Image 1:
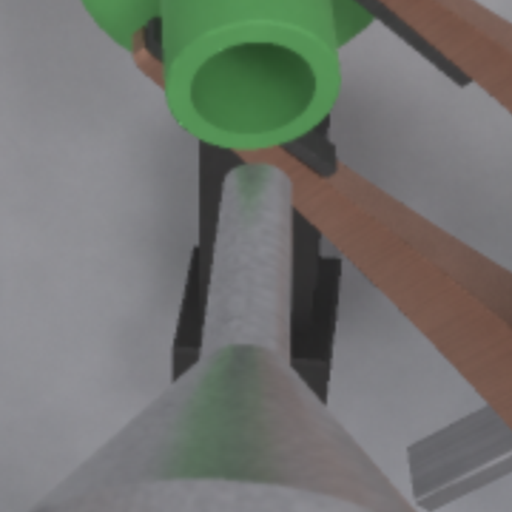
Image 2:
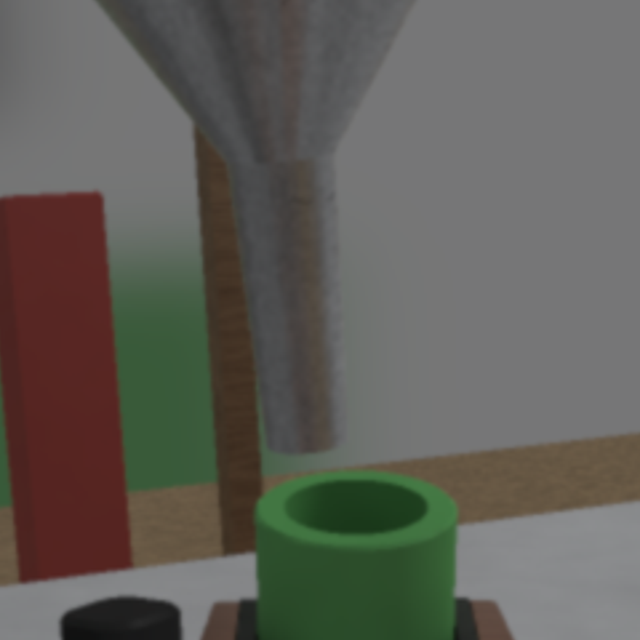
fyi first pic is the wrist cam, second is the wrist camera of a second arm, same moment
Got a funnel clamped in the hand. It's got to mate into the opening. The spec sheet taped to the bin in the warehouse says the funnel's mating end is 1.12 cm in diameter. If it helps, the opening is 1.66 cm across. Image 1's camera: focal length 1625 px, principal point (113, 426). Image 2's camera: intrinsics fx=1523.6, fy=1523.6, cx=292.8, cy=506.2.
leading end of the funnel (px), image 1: (257, 186)
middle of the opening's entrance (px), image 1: (252, 89)
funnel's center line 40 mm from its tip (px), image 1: (239, 436)
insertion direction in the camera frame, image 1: [-0.01, -0.83, 0.56]
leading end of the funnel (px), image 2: (307, 442)
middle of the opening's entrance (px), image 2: (355, 505)
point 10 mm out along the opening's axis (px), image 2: (356, 423)
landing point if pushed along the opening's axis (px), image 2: (308, 526)
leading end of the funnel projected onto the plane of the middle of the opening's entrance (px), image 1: (252, 132)
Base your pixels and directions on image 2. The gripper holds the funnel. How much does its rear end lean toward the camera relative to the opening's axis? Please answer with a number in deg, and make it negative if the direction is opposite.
-5
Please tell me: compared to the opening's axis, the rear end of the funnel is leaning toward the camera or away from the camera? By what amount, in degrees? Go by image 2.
away, 5 degrees
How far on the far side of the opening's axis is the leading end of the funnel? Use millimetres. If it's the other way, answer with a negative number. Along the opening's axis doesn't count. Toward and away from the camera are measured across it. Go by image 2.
-5.9
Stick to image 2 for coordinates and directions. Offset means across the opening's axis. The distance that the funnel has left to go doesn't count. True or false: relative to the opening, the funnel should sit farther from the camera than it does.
True
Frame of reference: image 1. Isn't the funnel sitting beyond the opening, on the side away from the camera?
Yes
